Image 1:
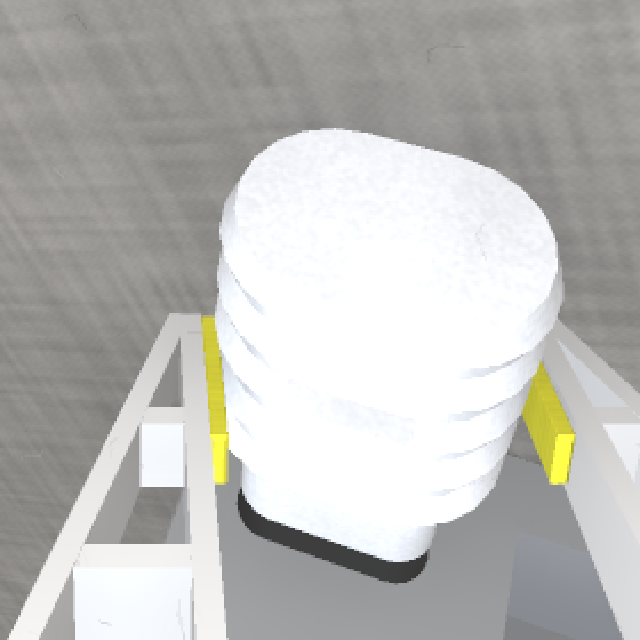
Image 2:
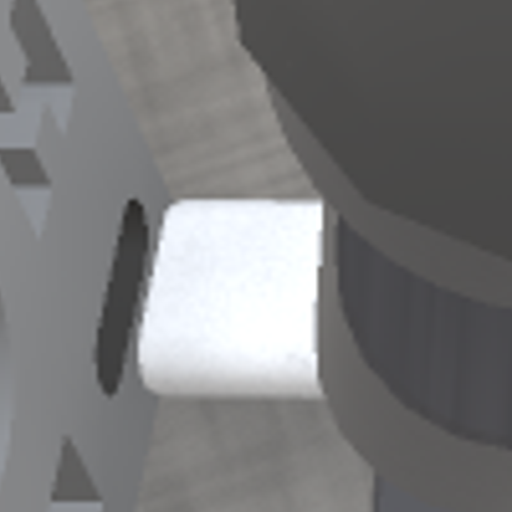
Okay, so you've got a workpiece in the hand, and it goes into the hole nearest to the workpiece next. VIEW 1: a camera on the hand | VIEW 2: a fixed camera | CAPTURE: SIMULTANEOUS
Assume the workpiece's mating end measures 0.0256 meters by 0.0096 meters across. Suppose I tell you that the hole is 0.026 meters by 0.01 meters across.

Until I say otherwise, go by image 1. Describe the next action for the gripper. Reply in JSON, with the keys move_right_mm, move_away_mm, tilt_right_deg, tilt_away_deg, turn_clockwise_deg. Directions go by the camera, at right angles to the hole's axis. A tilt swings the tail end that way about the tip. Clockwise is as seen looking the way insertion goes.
{"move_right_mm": 0.0, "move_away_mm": 0.1, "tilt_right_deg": 0, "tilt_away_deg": 0, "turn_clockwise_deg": 0}
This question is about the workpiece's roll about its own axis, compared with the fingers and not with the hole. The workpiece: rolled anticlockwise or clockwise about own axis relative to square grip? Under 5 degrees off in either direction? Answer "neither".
Clockwise
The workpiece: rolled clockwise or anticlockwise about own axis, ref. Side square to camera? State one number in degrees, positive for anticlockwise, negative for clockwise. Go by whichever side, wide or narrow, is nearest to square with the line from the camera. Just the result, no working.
-2.6
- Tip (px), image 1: [335, 507]
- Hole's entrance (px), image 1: [331, 524]
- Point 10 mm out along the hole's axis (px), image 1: [339, 487]
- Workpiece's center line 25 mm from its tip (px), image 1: [355, 405]
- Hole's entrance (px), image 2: [122, 296]
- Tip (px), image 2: [162, 296]
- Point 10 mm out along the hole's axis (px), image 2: [205, 297]
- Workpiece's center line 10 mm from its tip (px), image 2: [246, 298]
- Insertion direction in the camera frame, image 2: [-1.00, -0.02, 0.08]
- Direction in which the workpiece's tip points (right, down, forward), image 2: [-1.00, -0.02, 0.08]
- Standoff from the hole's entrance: 4.9 mm
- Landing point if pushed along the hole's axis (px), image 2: [122, 296]
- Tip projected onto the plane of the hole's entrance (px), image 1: [331, 525]
